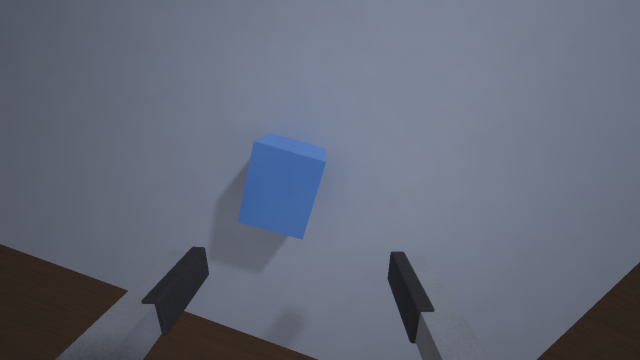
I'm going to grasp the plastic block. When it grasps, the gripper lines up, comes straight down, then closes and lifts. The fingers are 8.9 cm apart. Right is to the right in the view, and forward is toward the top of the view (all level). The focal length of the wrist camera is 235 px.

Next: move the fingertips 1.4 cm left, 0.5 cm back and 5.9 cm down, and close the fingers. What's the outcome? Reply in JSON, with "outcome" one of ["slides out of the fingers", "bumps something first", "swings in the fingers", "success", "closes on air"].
{"outcome": "slides out of the fingers"}

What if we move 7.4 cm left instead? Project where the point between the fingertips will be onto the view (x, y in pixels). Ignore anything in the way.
(149, 260)

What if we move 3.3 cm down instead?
(303, 229)

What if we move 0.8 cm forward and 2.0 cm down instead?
(301, 228)

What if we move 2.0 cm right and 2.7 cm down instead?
(336, 235)

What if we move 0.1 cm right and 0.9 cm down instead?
(301, 252)

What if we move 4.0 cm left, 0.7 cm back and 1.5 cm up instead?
(203, 296)

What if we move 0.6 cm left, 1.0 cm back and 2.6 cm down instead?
(293, 250)

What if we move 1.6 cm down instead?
(300, 244)
